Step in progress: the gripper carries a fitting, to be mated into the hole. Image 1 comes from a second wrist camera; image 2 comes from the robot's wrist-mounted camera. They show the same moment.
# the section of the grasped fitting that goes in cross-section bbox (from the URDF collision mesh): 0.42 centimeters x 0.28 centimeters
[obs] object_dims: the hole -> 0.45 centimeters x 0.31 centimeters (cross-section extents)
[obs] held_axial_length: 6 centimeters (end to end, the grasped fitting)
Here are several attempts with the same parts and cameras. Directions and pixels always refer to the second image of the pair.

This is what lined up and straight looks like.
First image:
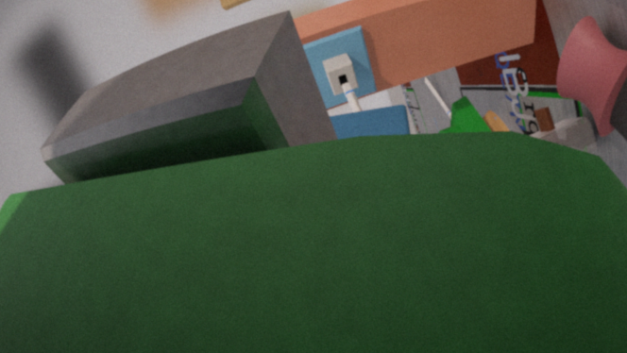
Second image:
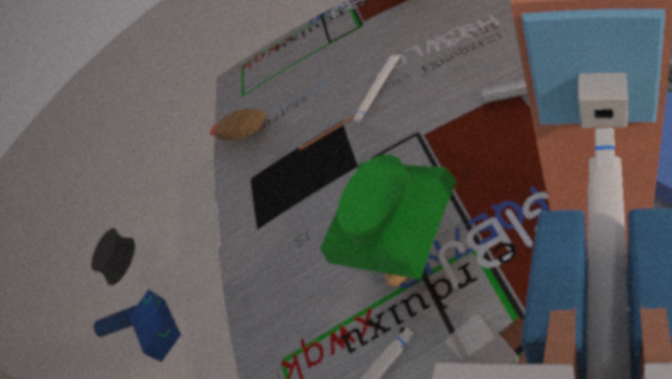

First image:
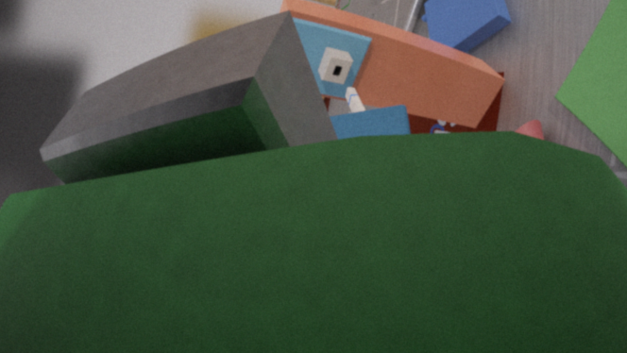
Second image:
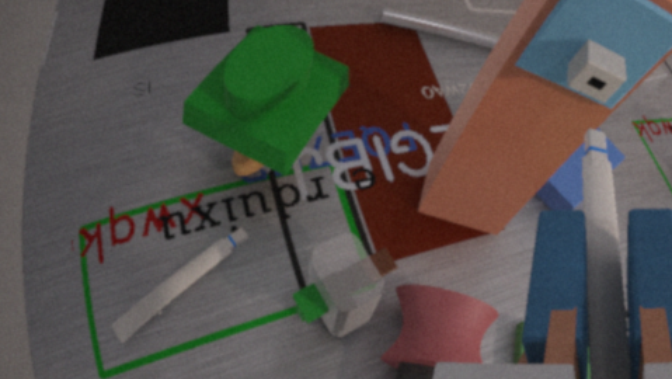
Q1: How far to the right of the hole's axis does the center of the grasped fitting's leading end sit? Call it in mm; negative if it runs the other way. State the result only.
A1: -1
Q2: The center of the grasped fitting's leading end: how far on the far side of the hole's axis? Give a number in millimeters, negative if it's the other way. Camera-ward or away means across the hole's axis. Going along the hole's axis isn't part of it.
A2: 1
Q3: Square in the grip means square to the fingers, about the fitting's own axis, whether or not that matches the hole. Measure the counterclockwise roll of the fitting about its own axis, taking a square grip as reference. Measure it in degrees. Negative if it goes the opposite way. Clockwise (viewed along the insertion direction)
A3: -26
